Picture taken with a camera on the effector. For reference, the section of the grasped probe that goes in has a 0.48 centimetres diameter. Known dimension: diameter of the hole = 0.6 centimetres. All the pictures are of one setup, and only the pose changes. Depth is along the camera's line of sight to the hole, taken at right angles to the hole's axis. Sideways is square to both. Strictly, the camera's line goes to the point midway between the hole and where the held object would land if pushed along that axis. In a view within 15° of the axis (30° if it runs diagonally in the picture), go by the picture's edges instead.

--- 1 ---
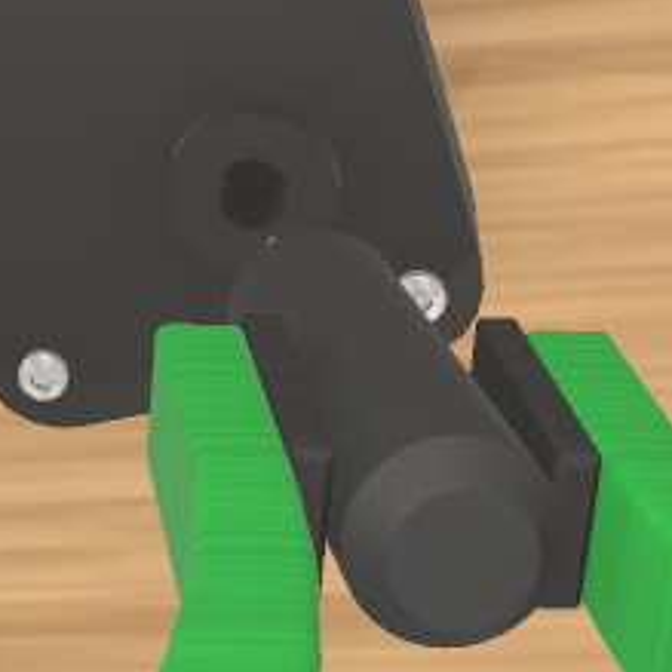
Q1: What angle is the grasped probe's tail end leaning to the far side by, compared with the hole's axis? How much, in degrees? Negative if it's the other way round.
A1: -5
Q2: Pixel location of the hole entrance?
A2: [252, 194]

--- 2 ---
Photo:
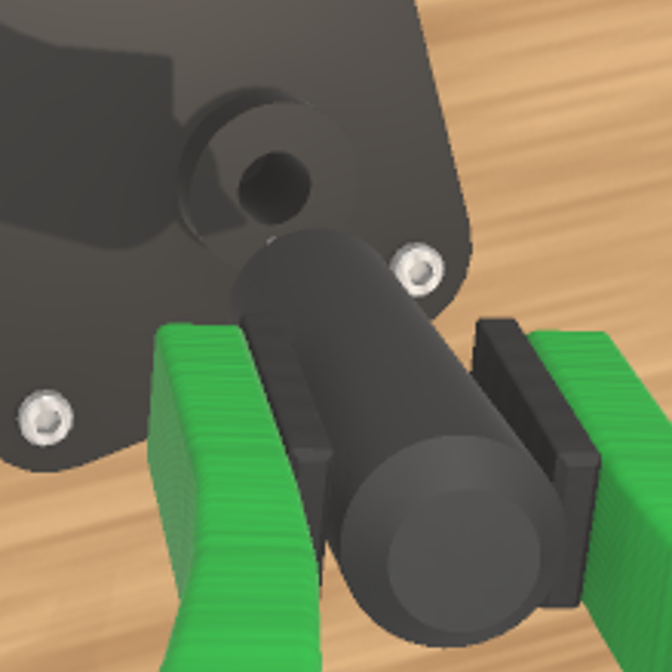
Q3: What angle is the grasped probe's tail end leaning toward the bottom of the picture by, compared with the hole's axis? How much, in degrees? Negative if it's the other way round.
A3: -3
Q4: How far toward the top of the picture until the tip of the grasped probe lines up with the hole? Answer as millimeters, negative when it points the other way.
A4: 3.0
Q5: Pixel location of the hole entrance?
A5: [274, 188]

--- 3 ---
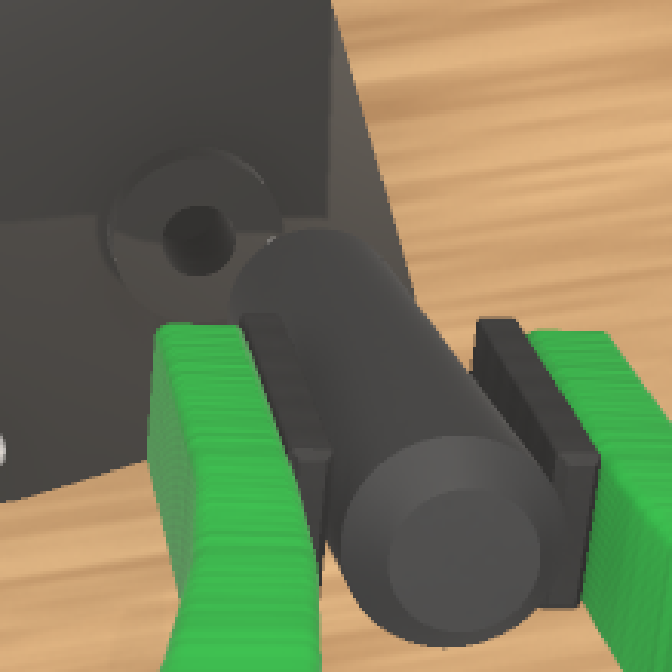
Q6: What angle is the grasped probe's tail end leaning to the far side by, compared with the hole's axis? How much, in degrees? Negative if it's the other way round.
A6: 0
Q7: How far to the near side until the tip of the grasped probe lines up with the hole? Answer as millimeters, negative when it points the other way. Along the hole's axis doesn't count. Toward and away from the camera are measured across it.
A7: -0.1
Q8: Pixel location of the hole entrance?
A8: [198, 240]

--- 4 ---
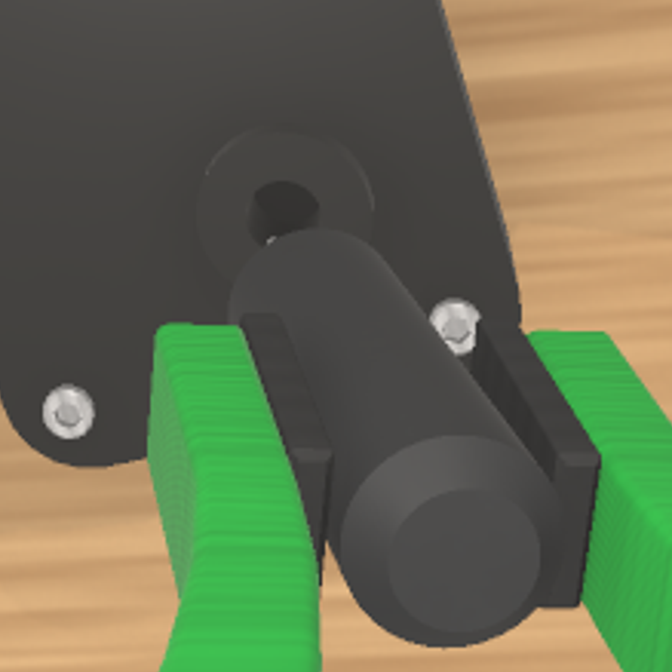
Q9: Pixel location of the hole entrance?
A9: [283, 217]

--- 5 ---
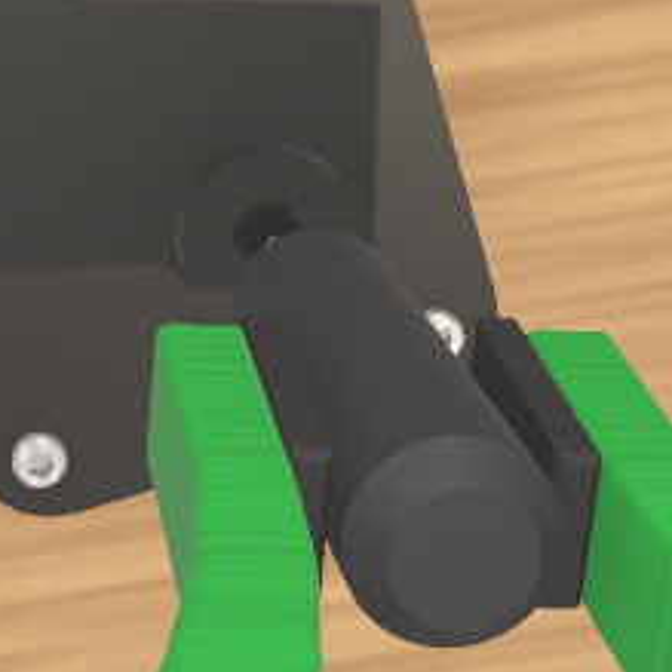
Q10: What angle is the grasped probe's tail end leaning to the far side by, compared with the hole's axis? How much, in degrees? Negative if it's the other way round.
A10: 0
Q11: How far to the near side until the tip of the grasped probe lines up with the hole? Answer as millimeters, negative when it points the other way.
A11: 0.0
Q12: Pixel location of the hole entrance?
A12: [271, 240]

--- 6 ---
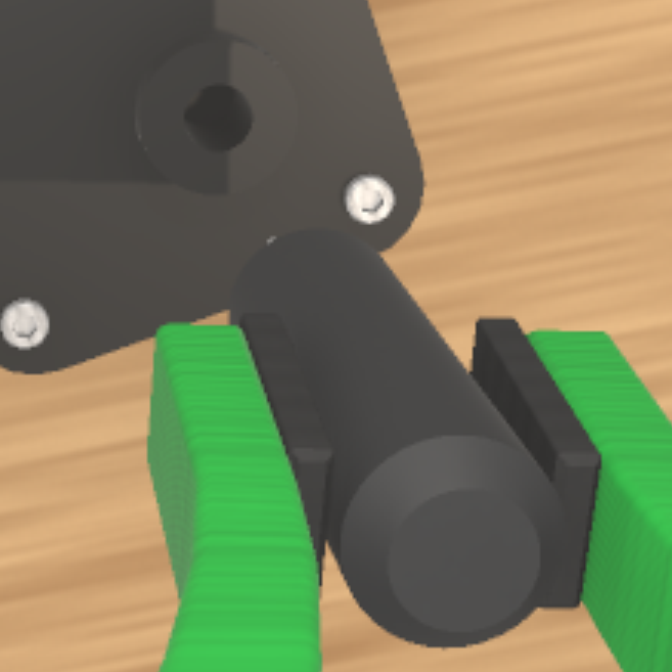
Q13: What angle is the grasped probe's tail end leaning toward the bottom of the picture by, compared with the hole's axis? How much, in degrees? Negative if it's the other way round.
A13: 0
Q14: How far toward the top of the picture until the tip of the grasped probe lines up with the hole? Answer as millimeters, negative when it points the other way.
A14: 3.7
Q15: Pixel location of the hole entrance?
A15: [218, 118]

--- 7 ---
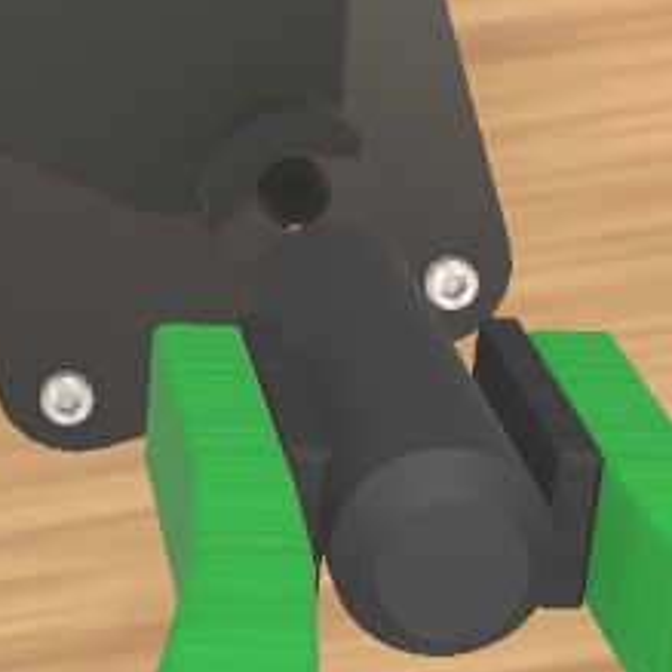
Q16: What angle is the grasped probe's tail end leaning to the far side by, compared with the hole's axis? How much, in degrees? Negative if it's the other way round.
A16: -2
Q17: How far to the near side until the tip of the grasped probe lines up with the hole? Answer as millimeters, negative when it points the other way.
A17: 0.2
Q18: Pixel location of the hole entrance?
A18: [293, 192]

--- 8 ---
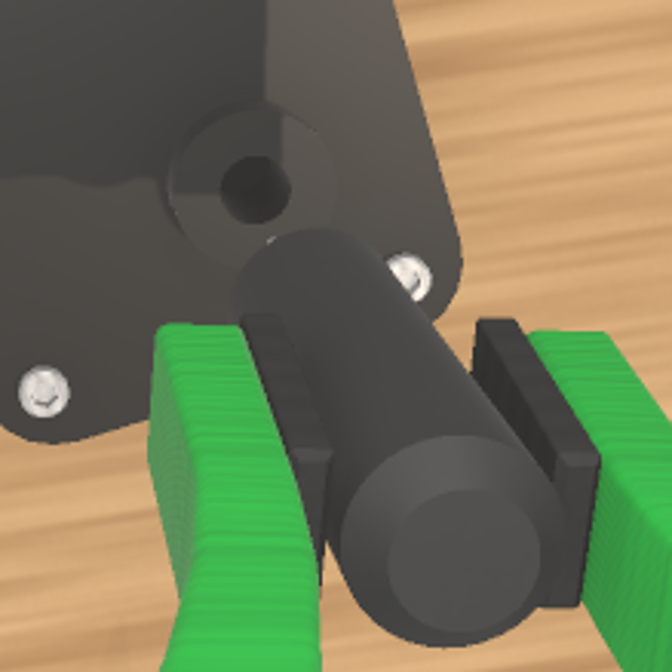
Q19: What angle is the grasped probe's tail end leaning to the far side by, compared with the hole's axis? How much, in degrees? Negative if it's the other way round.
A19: 0
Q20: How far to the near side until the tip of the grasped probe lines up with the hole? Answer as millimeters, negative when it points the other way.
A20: -1.4
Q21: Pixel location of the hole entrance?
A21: [255, 190]
